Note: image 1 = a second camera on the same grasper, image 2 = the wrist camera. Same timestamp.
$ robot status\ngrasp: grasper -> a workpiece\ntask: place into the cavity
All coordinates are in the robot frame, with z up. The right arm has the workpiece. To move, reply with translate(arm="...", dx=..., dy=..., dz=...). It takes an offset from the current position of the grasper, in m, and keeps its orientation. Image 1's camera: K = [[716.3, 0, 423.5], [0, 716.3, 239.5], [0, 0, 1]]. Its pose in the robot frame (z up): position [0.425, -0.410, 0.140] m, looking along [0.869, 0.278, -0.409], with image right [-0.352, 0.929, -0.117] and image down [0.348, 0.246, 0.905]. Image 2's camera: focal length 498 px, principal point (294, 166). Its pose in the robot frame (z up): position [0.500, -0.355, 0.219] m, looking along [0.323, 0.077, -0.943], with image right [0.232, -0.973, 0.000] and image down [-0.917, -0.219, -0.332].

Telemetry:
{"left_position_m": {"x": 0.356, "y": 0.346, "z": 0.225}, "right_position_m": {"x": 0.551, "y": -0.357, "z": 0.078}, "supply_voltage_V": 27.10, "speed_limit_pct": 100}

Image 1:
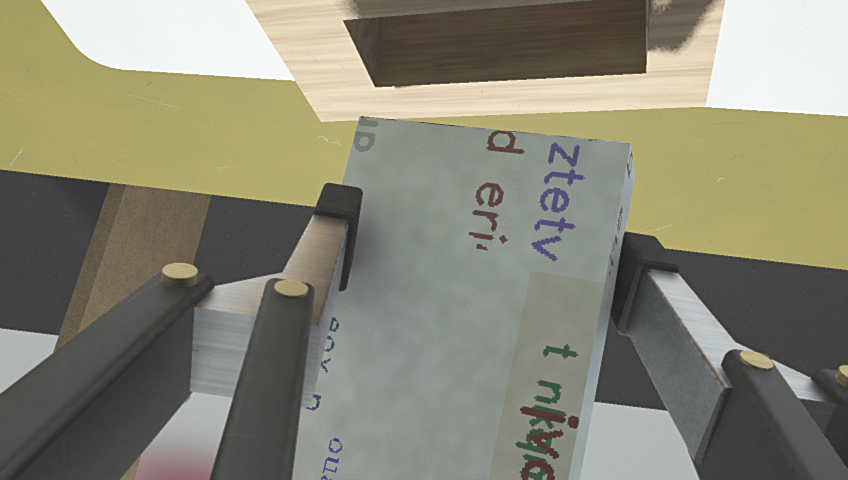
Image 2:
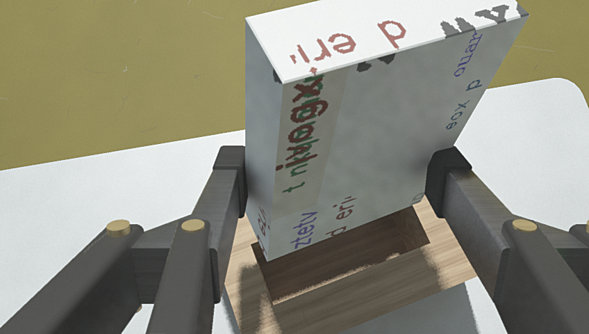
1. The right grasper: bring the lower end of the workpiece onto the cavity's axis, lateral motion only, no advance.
translate(arm="right", dx=-0.008, dy=-0.005, dz=0.000)
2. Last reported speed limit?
100%
